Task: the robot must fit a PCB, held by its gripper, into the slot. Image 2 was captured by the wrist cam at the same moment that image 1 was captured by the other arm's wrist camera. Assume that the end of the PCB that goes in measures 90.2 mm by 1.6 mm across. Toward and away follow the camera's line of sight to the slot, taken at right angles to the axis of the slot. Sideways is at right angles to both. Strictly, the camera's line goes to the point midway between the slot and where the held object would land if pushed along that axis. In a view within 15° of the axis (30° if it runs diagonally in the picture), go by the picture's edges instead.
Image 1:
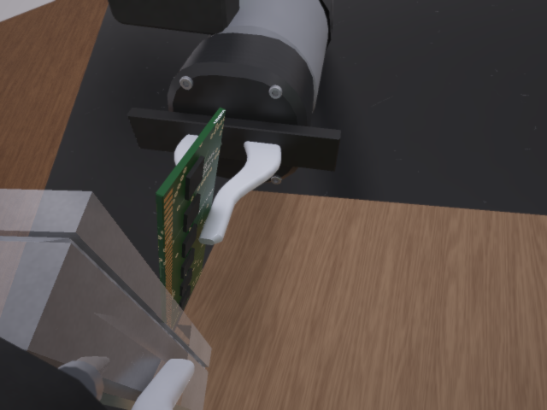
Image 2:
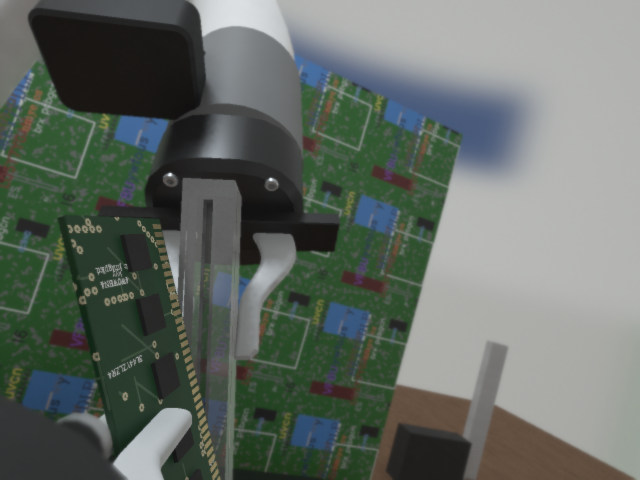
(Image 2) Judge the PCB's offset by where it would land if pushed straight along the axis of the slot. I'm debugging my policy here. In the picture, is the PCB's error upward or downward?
Downward
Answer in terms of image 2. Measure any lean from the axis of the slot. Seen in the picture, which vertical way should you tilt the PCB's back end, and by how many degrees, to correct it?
Up, 8°
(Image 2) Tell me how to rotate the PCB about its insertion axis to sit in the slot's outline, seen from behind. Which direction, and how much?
Clockwise, 14 degrees
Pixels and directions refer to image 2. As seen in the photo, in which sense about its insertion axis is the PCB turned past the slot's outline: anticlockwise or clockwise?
anticlockwise
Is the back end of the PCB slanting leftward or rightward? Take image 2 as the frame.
It slants leftward.
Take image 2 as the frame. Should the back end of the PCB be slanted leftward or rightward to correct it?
It should be slanted rightward.
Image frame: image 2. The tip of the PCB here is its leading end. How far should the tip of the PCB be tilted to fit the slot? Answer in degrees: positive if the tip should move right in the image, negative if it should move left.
-14°
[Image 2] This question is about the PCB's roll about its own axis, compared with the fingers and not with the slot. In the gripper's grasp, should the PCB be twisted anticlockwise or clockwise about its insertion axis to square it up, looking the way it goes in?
Clockwise
